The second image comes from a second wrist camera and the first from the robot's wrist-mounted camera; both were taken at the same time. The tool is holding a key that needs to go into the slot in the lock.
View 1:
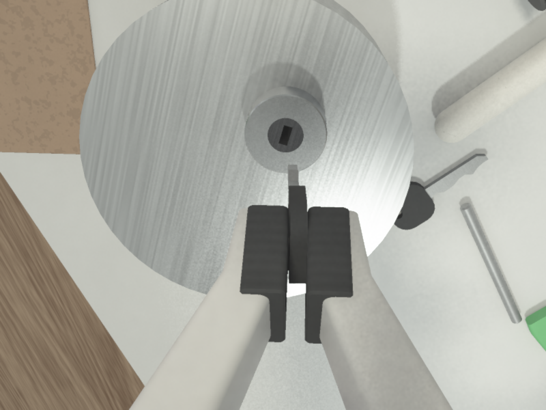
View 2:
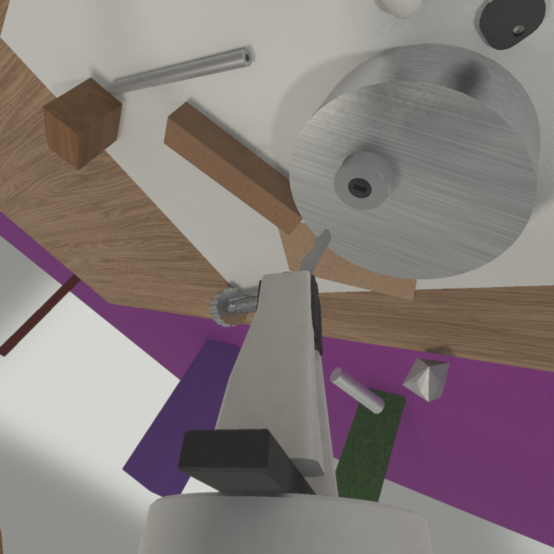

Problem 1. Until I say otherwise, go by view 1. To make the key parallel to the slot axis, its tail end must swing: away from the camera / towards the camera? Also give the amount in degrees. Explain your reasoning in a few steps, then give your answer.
Tip at (292, 167)
30 mm back along its center line: (295, 216)
If it were straight, that would be at (289, 215)
The difference has a component of 0.3 px away from the camera
At about 3.78 px/mm, that's 0.3 / 3.78 = 0.1 mm
Its tail end leans asin(0.1 / 30) = 0° that way
=> 0°

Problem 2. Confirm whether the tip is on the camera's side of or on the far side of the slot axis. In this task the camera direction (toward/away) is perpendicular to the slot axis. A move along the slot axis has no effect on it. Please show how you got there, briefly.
View 1: tip at (292, 167), slot at (285, 135)
View 2: tip at (326, 231), slot at (359, 188)
Let g be the gap along the axis, d the offset away from view 1's camera, and s the offset to the right in view 1
s ≈ 2.8 mm
In view 1 it looks 8.8 mm out along the axis: 0.33 g + 0.94 d - 0.02 s = 8.8
In view 2 it looks 22.5 mm out along the axis: 0.65 g - 0.28 d - 0.71 s = 22.5
Solving: g = 36.3 mm, d = -3.3 mm
=> camera's side

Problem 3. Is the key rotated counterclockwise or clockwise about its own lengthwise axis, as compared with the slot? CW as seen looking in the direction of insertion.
counterclockwise

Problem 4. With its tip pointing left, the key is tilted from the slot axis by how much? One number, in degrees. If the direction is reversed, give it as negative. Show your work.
Tip at (292, 167)
30 mm back along its center line: (295, 216)
If it were straight, that would be at (289, 215)
The difference has a component of 5.9 px right
At about 4.23 px/mm, that's 5.9 / 4.23 = 1.4 mm
Its tail end leans asin(1.4 / 30) = 3° that way, so its tip points left
=> 3
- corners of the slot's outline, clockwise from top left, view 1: (284, 125), (292, 127), (287, 145), (278, 143)
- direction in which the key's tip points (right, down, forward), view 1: [0.00, -0.44, 0.90]
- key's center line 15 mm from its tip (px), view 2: (313, 253)
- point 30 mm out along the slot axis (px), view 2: (338, 227)
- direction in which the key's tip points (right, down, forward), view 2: [0.45, -0.71, 0.55]
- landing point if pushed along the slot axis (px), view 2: (353, 182)
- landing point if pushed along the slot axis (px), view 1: (294, 127)
